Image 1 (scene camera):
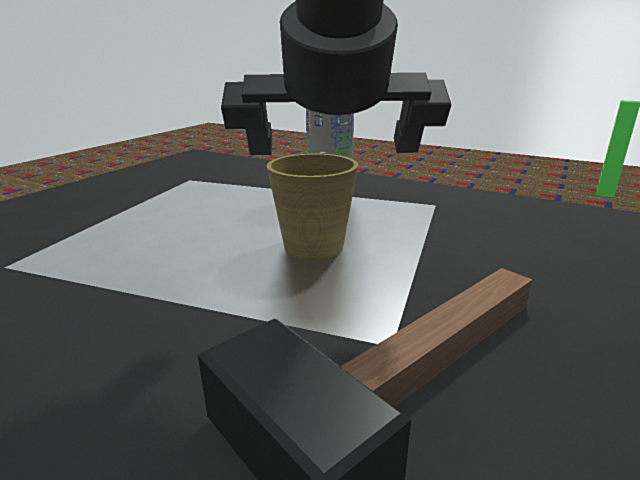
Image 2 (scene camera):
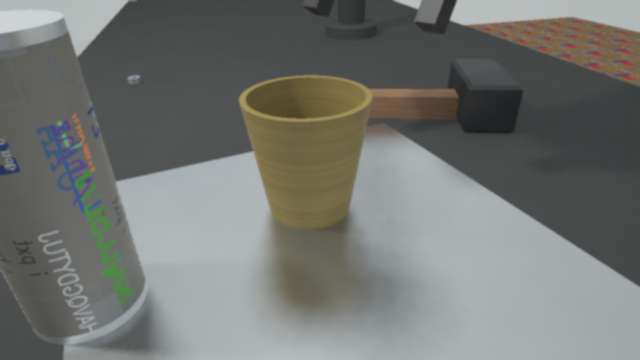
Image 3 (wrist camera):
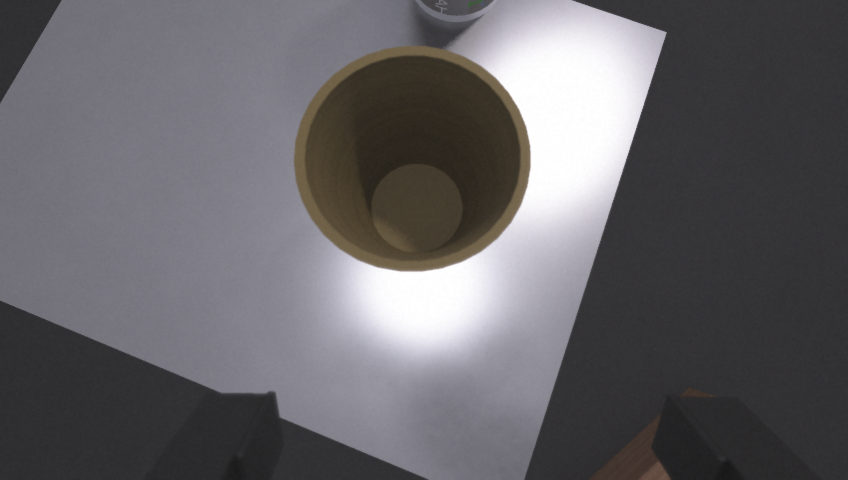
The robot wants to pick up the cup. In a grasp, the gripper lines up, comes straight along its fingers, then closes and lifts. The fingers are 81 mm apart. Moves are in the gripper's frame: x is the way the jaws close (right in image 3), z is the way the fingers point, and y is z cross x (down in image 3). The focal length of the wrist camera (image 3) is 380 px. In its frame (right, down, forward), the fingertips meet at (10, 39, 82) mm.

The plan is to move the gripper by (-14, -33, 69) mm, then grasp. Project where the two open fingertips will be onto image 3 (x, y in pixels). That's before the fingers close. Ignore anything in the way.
(299, 190) and (528, 191)

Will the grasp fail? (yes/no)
no

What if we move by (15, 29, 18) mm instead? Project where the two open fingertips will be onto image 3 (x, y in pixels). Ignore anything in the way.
(367, 444) and (651, 446)

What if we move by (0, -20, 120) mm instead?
(362, 190) and (527, 191)

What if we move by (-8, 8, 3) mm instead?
(252, 435) and (606, 437)

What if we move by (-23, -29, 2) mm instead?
(145, 292) and (568, 295)
